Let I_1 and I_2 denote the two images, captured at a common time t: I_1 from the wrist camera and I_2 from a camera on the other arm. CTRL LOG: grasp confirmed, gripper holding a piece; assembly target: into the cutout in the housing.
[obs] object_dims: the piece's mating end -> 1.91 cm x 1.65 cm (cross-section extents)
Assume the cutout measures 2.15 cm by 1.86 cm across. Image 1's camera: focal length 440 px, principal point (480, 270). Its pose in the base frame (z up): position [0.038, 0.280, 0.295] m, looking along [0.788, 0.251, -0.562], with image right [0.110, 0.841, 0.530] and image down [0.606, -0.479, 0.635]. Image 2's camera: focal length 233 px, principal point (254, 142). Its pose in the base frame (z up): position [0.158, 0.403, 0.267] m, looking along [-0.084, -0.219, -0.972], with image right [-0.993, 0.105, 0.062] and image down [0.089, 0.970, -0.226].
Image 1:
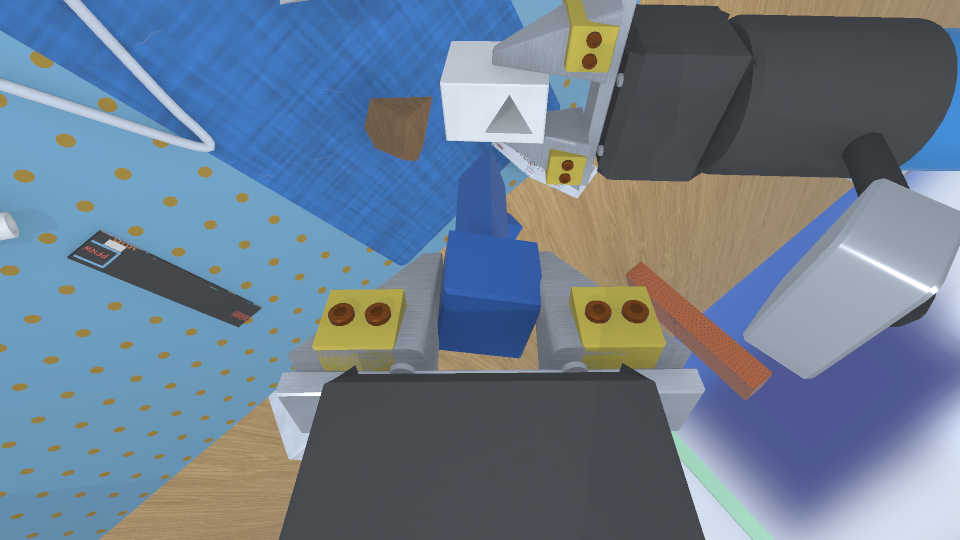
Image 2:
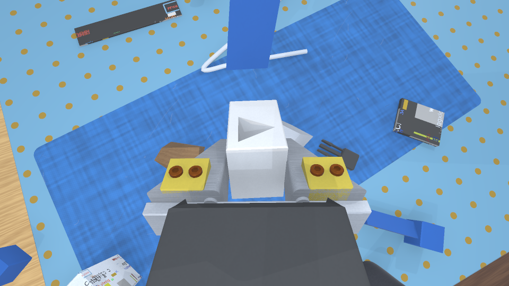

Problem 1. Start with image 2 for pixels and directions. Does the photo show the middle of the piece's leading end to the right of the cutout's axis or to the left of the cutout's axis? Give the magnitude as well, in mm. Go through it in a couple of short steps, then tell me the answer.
Tip at (243, 63), cutout at (250, 128)
Gap along the axis ≈ 30.1 mm
Pushed straight in, it lands at (246, 119)
Its miss has a component of 4.1 px to the left
Scale that way ≈ 1.94 px/mm
Offset = 4.1 / 1.94 = 2.1 mm
=> left, 2.1 mm
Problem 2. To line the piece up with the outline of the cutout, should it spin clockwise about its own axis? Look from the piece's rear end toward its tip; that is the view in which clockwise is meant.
no
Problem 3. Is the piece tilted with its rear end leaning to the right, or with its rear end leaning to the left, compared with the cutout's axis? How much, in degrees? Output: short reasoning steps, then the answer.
Tip at (243, 63)
20 mm back along its center line: (248, 14)
If it were straight, that would be at (241, 12)
The difference has a component of 7.5 px to the right
At about 2.57 px/mm, that's 7.5 / 2.57 = 2.9 mm
Its rear end leans asin(2.9 / 20) = 8° that way, so its tip points to the left
=> right, 8°
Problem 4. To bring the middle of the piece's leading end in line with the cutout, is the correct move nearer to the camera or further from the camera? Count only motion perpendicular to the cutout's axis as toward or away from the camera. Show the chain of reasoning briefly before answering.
Image 2: tip at (243, 63), cutout at (250, 128)
Image 1: tip at (484, 170), cutout at (508, 121)
Let g be the gap along the axis, d the offset away from image 2's camera, and s the offset to the right in image 2
s ≈ -2.1 mm
In image 2 it looks 29.1 mm out along the axis: 0.81 g + 0.58 d + 0.01 s = 29.1
In image 1 it looks -7.7 mm across the axis (right is positive): -1.0 d - 0.06 s = -7.7
Solving: g = 30.3 mm, d = 7.8 mm
=> nearer
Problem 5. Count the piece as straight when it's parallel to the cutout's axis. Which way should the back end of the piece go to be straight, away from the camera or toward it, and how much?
Away from the camera, 6 degrees.
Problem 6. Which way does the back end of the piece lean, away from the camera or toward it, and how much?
Toward the camera, 6 degrees.
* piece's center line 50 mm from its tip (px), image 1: (485, 256)
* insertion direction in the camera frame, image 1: [0.10, -0.80, 0.60]
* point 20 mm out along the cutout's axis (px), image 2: (249, 91)
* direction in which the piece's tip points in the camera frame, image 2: [-0.13, 0.71, 0.70]
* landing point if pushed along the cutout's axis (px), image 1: (490, 124)
